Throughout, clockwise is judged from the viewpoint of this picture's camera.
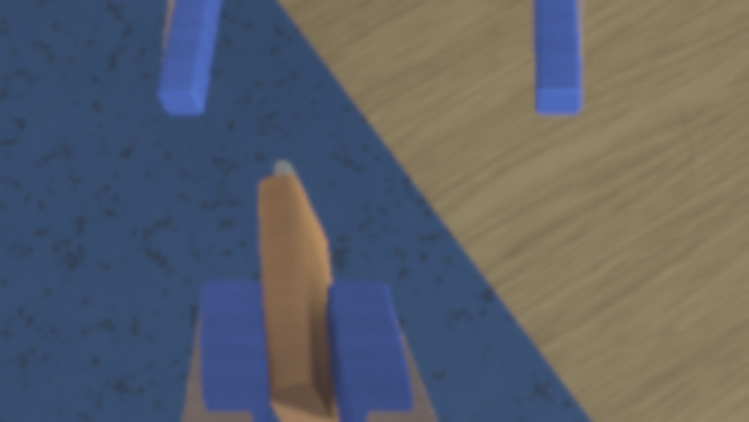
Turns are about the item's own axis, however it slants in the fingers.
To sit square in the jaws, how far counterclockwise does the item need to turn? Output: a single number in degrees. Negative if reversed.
-23
